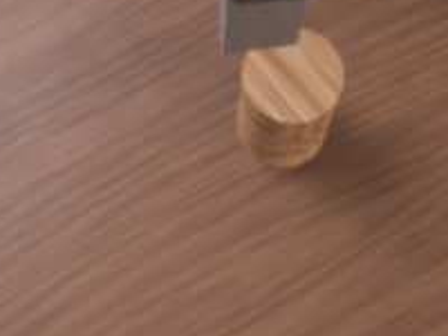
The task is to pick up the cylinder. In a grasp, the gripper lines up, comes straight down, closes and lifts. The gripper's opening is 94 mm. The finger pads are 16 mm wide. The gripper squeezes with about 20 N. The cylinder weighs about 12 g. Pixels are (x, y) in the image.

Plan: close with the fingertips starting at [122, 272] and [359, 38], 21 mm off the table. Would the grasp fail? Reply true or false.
false
